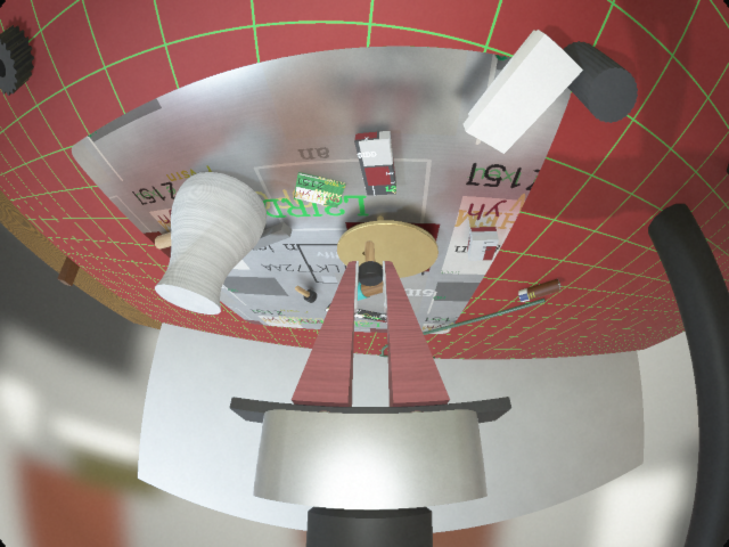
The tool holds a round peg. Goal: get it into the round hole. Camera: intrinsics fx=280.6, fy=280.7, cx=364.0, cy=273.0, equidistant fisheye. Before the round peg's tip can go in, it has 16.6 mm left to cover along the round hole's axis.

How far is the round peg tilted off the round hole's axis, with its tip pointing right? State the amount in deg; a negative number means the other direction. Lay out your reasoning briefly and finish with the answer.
Tip at [369, 241]
30 mm back along its center line: [370, 279]
If it were straight, that would be at [366, 282]
The difference has a component of 4.2 px right
At about 1.65 px/mm, that's 4.2 / 1.65 = 2.5 mm
Its rear end leans asin(2.5 / 30) = 5° that way, so its tip points left
Final answer: -5

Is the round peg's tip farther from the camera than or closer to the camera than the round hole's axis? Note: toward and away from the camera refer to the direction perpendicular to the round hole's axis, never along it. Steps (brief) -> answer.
Tip at [369, 241], round hole at [367, 253]
Gap along the axis ≈ 16.6 mm
Pushed straight in, it lands at [370, 222]
Its miss has a component of 31.3 px closer to the camera
Scale that way ≈ 0.75 px/mm
Offset = 31.3 / 0.75 = 41.7 mm
Final answer: Closer
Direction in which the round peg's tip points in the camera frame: [-0.02, -0.81, 0.58]
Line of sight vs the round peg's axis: 48°
